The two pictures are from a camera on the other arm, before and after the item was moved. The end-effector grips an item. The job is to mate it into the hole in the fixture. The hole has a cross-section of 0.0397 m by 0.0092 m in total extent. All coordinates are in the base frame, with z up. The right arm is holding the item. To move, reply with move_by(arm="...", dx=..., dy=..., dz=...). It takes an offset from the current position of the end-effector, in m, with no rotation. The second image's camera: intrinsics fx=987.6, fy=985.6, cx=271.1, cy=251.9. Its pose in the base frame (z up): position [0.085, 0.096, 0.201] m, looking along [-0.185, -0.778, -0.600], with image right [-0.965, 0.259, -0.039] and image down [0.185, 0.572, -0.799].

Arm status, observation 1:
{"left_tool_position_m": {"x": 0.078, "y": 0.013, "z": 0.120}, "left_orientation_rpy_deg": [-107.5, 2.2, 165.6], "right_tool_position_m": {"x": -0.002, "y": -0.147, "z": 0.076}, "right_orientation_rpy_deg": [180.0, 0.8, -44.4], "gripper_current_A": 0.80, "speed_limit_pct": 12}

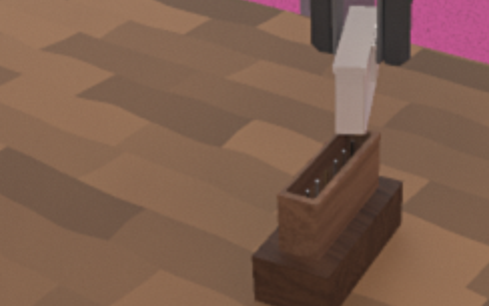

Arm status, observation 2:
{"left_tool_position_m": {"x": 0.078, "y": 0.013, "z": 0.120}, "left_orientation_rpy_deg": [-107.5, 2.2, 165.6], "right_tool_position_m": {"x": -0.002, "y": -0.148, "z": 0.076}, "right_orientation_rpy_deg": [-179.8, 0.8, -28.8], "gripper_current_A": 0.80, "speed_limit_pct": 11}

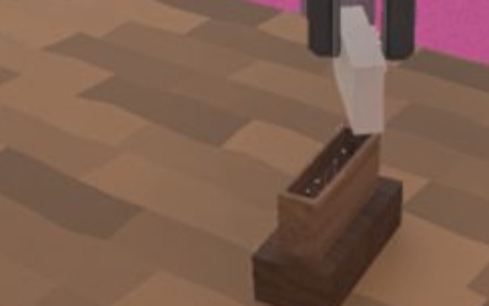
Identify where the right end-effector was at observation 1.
{"x": -0.002, "y": -0.147, "z": 0.076}
